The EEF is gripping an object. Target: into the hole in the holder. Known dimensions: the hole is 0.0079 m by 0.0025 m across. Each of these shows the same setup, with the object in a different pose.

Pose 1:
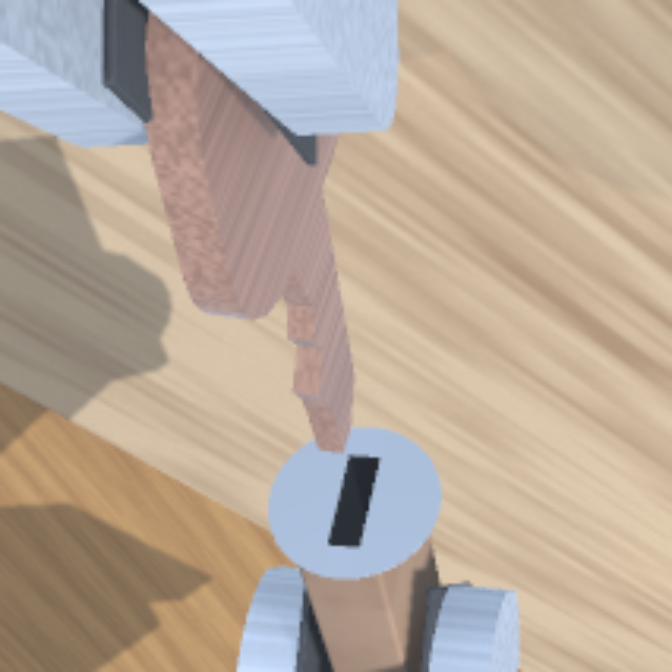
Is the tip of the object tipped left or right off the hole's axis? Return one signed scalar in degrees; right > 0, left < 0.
-3

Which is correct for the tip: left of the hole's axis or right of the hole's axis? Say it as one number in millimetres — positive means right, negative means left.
-0.2

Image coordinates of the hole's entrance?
(354, 500)

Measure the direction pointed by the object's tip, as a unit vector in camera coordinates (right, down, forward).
[0.07, 0.70, 0.71]

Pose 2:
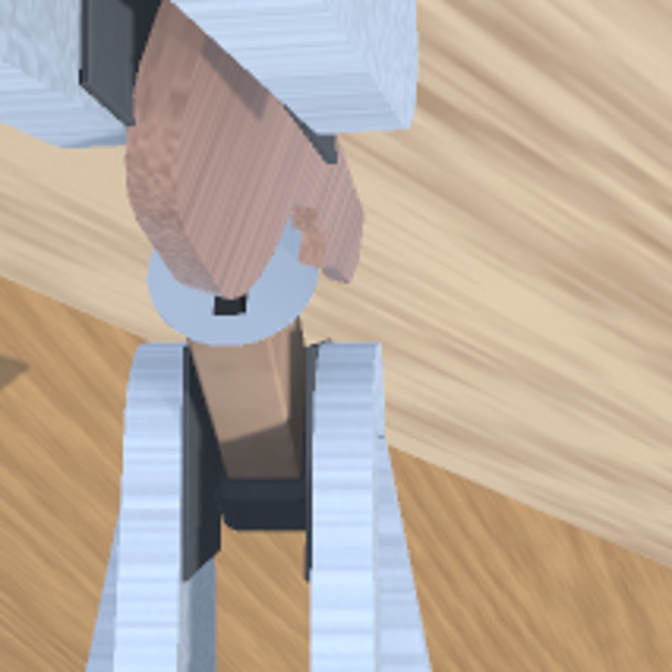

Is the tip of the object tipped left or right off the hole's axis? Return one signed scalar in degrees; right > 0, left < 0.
6

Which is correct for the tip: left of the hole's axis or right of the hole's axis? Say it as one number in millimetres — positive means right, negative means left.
8.3

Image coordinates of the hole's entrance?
(233, 270)

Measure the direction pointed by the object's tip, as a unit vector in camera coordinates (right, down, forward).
[0.08, 0.39, 0.92]

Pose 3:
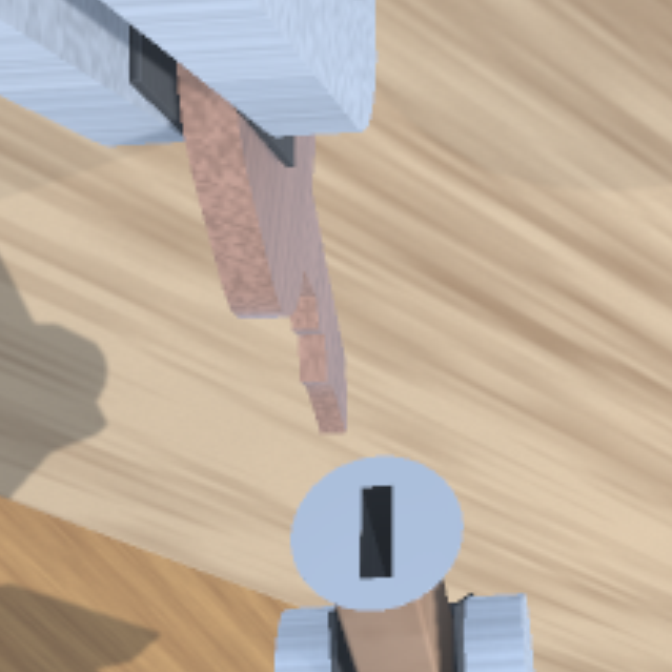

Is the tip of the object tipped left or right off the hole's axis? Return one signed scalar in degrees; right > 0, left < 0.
-2

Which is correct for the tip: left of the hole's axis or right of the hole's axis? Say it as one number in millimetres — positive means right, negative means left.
-0.9

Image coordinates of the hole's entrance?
(376, 531)

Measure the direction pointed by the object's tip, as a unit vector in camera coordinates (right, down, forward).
[0.07, 0.67, 0.74]

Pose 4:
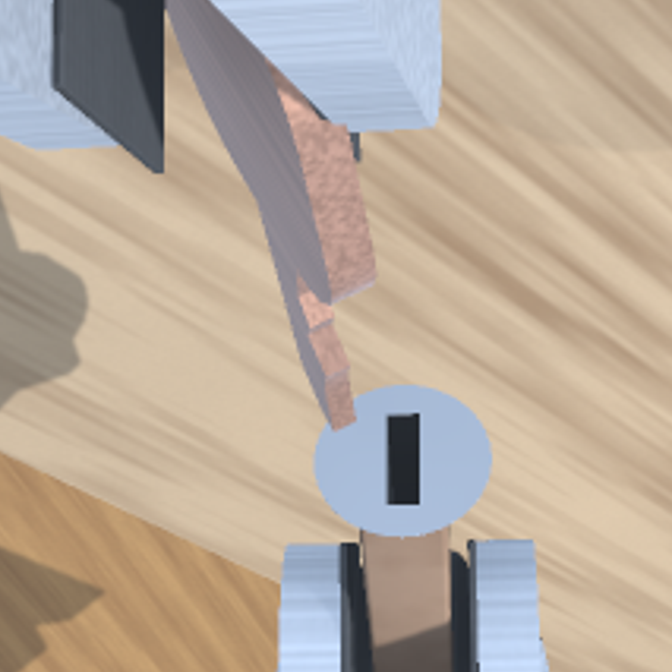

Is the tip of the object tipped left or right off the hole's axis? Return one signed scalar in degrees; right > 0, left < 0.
5

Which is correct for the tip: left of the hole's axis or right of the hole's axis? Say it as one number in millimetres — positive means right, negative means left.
-4.4

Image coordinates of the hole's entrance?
(402, 458)

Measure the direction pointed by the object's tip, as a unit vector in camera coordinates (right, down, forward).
[0.10, 0.66, 0.75]

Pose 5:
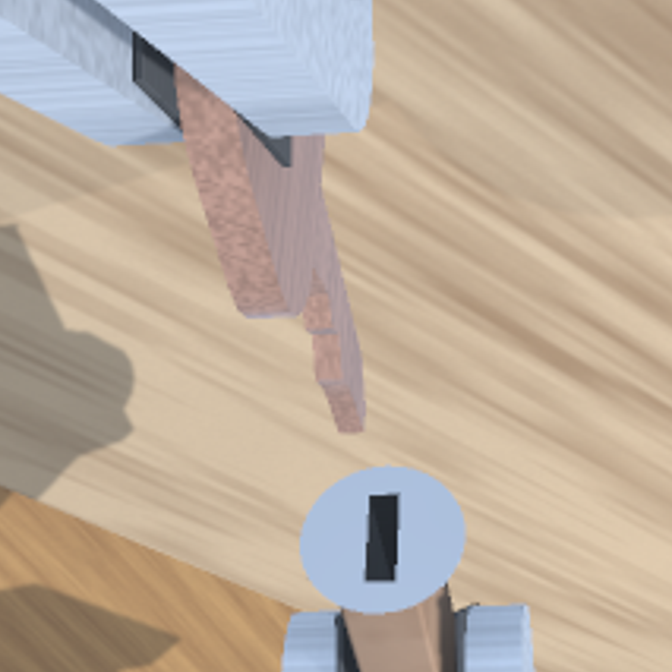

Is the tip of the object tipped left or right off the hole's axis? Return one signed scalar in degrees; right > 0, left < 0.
0

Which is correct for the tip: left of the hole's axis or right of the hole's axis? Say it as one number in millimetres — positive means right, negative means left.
0.0

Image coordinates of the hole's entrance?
(382, 537)

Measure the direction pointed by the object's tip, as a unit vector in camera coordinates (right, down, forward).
[0.10, 0.66, 0.74]

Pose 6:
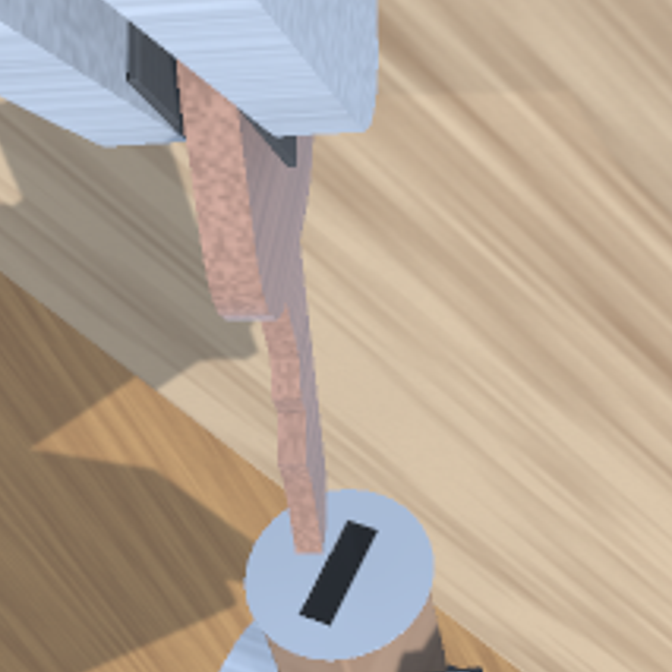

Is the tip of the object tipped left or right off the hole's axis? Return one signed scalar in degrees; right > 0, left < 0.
-8

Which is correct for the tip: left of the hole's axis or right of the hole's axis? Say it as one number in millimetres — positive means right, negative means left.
-1.3

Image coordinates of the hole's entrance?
(339, 572)

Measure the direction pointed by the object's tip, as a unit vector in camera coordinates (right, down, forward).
[0.05, 0.85, 0.52]

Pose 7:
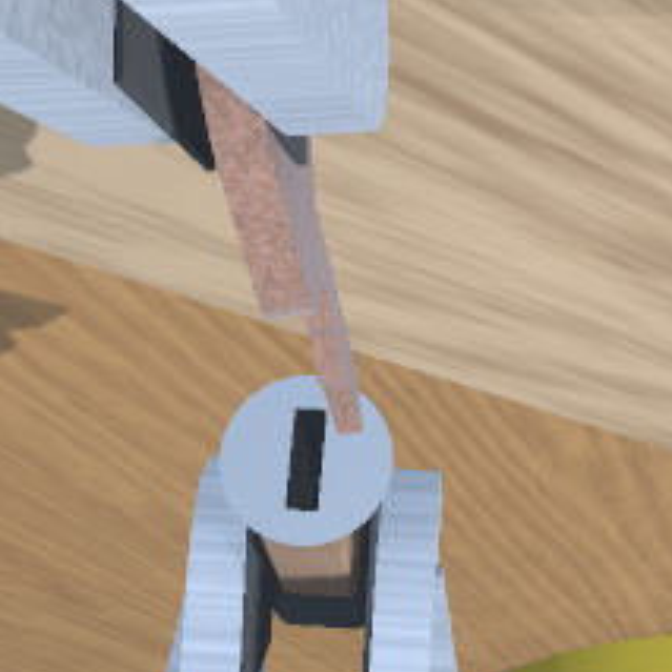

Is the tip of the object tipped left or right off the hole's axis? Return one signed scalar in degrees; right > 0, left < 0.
6

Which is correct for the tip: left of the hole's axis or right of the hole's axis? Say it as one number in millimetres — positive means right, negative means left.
3.6

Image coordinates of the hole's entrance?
(306, 459)

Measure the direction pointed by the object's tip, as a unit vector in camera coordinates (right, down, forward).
[0.10, 0.66, 0.74]

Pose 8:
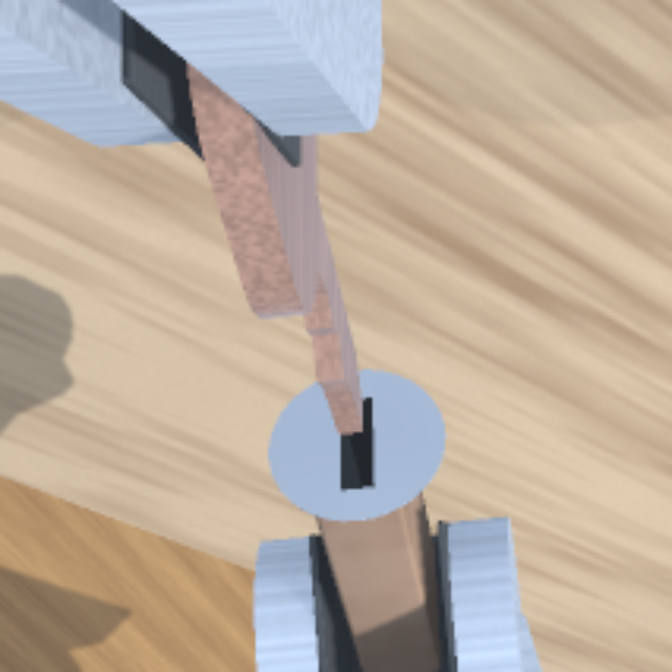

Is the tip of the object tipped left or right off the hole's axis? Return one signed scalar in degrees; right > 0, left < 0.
0

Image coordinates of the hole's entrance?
(356, 443)

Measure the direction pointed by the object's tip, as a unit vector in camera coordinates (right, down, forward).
[0.10, 0.66, 0.74]
